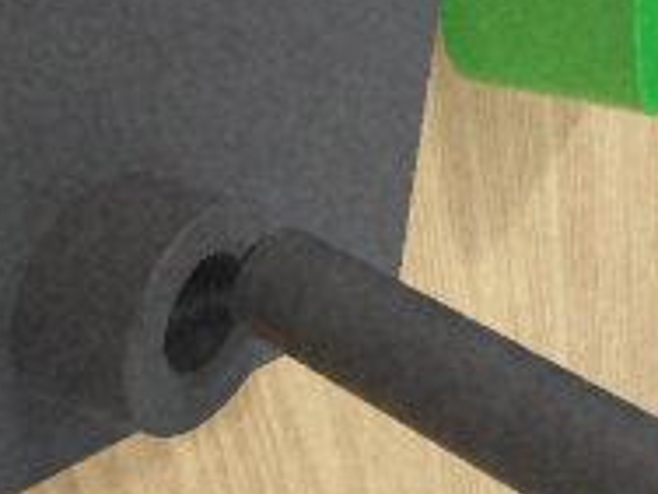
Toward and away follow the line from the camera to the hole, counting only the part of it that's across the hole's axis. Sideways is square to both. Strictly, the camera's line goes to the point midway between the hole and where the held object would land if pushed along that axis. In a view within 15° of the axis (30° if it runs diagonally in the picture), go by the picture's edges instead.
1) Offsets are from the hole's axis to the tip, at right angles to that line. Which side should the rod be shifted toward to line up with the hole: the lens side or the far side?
the far side
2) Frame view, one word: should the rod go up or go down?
down
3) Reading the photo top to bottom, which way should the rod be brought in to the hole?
Toward the bottom
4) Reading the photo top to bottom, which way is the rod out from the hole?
Toward the top
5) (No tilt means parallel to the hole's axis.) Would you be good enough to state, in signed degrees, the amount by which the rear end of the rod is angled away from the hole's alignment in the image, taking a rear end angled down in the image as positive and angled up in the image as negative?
+11°
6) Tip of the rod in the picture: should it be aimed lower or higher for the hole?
lower
